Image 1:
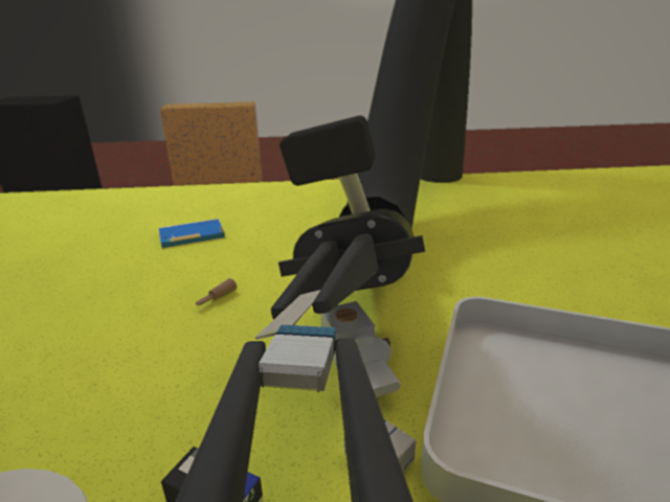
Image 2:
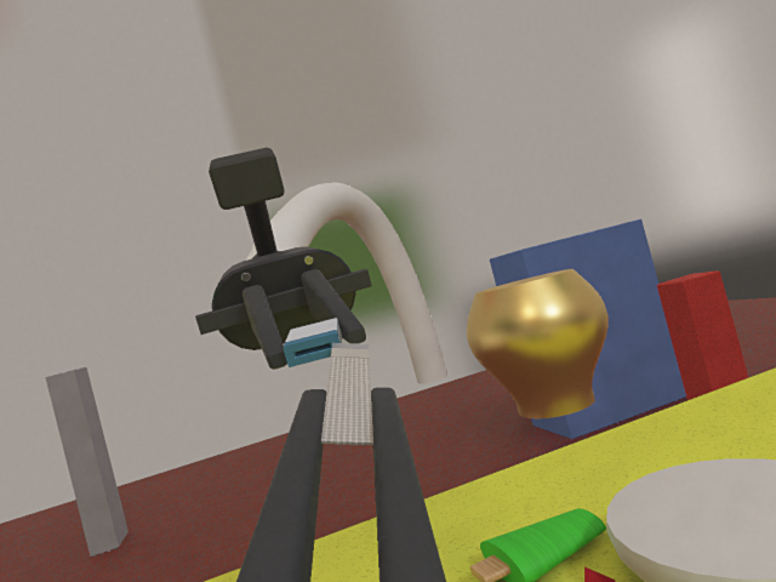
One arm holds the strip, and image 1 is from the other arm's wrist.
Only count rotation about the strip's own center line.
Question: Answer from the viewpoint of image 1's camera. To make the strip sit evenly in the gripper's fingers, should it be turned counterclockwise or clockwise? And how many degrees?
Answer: 4 deg clockwise
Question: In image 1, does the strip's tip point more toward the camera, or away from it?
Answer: Toward
